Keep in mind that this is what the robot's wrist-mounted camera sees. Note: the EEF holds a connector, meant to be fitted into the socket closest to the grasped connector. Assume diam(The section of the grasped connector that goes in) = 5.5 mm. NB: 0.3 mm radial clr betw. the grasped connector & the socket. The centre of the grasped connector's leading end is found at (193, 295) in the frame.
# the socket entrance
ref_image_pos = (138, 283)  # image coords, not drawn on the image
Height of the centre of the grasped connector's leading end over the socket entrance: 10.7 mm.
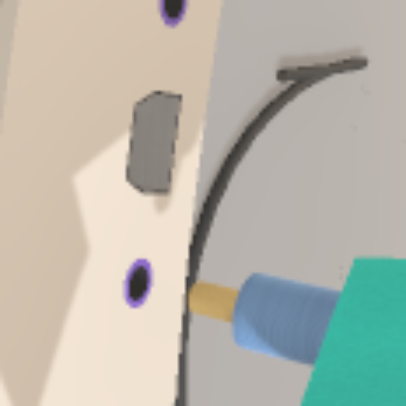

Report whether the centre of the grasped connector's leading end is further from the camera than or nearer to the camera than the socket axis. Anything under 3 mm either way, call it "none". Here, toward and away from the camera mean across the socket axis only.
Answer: none
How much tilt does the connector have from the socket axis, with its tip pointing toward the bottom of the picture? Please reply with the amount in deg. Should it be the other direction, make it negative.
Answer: -1.2
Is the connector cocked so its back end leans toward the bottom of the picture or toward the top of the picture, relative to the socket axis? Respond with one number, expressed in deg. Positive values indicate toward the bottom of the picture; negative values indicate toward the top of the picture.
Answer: +1.2
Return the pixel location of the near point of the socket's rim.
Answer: (129, 281)
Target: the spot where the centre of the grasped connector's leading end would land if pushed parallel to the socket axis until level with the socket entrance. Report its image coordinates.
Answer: (140, 283)
